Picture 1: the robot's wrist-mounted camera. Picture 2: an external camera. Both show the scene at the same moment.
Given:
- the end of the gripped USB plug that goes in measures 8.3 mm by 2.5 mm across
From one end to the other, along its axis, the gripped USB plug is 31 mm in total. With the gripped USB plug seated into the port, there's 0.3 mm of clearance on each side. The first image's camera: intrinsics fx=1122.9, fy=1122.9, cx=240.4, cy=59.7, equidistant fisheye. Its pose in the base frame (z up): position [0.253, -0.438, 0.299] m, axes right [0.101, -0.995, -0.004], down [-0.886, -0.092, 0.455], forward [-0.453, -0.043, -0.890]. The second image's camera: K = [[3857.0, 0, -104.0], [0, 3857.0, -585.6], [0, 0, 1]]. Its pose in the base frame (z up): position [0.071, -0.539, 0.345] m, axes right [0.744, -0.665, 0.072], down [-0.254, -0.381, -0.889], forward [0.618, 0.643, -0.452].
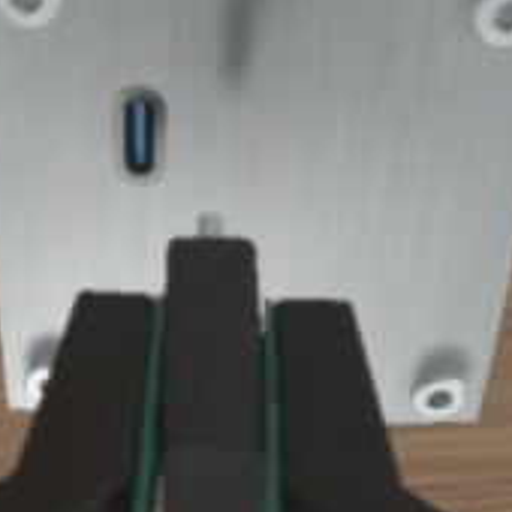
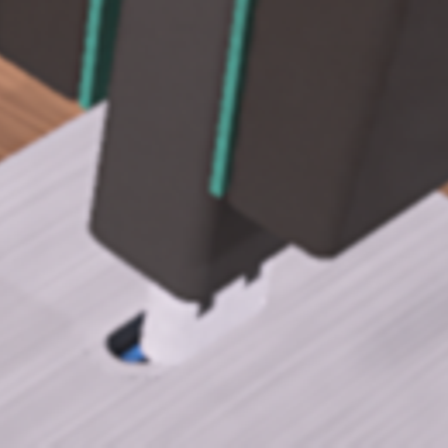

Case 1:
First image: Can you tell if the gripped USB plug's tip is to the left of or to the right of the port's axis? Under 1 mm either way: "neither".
Right

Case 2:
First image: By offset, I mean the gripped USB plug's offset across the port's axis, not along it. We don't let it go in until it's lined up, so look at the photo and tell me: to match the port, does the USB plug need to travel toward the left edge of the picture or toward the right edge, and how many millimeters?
Toward the left edge, 7.5 mm

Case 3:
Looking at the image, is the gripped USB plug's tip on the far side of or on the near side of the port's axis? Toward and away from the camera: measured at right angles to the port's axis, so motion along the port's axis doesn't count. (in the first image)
Far side

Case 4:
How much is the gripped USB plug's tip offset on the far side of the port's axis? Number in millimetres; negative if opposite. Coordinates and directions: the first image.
+6.2

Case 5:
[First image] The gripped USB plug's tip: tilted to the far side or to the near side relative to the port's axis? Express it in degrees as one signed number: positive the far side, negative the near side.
0

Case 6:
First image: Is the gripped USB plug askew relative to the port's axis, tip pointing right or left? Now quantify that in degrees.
Left, 2 degrees
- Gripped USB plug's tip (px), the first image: (209, 247)
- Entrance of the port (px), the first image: (139, 137)
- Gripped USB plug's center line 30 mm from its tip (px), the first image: (211, 495)
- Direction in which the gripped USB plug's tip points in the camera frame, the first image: [-0.03, -0.45, 0.89]
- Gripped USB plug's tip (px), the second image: (202, 327)
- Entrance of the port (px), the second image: (168, 322)
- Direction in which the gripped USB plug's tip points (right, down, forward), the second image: [-0.10, 0.88, 0.47]
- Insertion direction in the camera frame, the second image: [-0.07, 0.89, 0.45]
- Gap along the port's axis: 7.9 mm
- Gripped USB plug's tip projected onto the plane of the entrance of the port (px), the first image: (211, 198)
